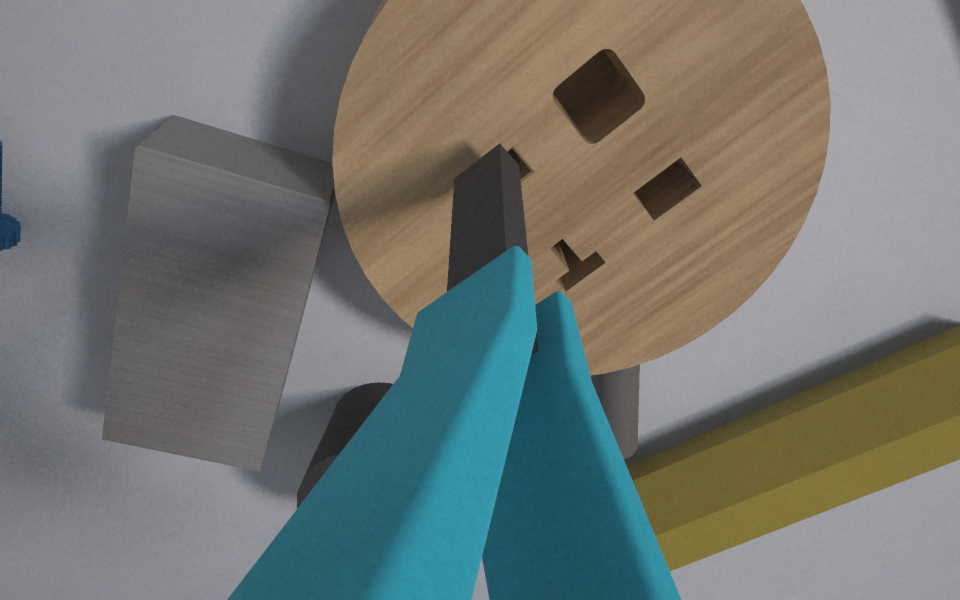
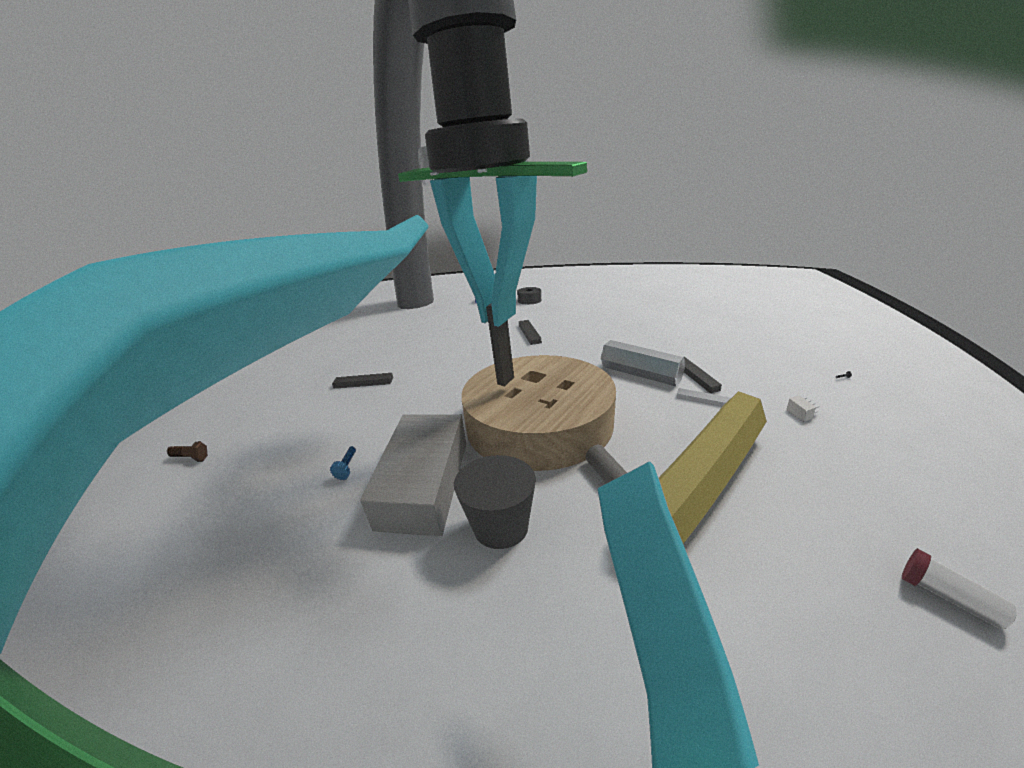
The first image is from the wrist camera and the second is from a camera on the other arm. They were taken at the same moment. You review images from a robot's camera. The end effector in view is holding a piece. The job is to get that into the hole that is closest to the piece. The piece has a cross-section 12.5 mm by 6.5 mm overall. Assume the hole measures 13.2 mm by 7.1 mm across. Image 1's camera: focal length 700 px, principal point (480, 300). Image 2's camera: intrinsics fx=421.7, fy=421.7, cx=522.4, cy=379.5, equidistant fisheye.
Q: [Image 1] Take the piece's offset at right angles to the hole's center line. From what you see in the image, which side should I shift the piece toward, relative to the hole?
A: The right

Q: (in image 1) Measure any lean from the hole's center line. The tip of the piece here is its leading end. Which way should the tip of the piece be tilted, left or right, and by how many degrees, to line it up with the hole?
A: Left, 5 degrees

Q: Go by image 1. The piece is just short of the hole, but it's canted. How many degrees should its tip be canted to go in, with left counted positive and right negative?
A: +5°

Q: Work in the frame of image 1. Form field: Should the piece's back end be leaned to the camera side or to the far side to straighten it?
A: The back end should be leaned 5° to the camera side.

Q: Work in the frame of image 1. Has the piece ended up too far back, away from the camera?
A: No

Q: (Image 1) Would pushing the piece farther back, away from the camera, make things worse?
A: No
